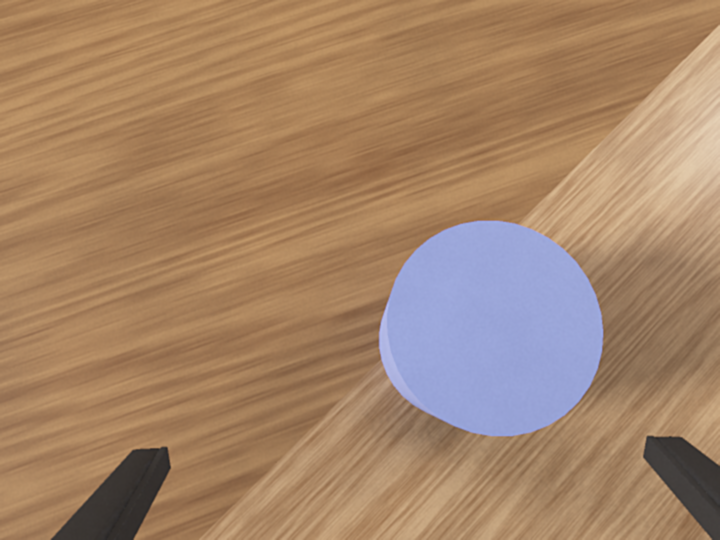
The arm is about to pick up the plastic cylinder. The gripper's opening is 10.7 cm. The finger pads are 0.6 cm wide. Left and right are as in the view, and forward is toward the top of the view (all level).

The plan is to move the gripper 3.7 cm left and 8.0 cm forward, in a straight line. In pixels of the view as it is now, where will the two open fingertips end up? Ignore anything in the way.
(55, 132) and (464, 123)

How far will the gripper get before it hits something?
About 2.5 cm
